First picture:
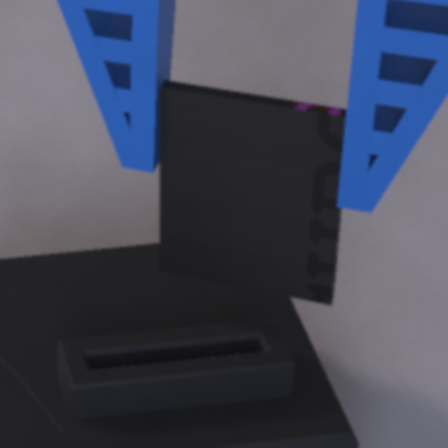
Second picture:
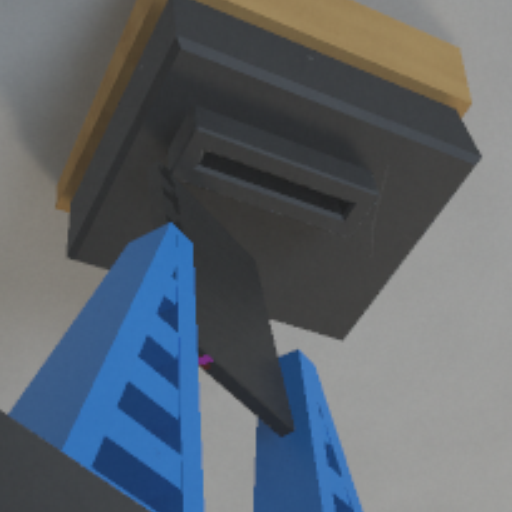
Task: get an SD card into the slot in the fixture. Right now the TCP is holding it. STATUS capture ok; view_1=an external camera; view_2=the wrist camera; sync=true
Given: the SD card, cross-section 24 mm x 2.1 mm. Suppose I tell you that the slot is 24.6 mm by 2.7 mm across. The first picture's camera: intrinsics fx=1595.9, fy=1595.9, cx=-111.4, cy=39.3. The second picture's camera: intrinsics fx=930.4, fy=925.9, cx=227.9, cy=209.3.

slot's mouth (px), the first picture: [175, 350]
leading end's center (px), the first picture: [245, 283]
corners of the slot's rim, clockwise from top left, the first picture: [86, 353], [259, 335], [265, 348], [91, 366]
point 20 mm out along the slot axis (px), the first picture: [185, 240]
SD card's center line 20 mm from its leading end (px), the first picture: [250, 171]
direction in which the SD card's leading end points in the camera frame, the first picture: [0.09, 0.83, 0.55]
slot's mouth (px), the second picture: [276, 186]
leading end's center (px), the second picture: [203, 215]
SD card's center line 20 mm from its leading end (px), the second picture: [221, 314]
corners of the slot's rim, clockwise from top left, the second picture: [206, 153], [351, 205], [342, 217], [198, 167]
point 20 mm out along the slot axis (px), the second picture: [296, 274]
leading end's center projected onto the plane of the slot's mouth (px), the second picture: [200, 186]
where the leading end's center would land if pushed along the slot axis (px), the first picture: [240, 320]

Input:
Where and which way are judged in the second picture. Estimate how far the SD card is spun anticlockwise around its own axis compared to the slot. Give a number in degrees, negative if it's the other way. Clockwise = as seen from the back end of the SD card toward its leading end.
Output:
-29.4

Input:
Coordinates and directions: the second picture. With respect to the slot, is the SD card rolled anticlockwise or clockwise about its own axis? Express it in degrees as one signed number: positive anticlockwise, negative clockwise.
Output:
-29.4

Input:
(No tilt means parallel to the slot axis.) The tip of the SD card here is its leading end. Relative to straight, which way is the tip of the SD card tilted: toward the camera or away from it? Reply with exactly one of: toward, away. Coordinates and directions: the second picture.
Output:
toward

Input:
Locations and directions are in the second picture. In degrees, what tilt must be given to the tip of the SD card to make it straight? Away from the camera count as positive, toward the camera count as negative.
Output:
+1.9°

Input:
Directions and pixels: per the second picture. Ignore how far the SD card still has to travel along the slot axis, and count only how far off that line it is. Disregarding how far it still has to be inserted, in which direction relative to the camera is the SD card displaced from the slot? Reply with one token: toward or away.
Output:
toward

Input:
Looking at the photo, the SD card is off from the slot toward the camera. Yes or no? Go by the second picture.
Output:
Yes

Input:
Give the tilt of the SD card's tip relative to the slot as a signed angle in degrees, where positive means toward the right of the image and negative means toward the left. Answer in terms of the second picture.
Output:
-2.5°

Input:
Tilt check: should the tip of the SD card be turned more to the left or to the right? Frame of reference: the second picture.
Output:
right
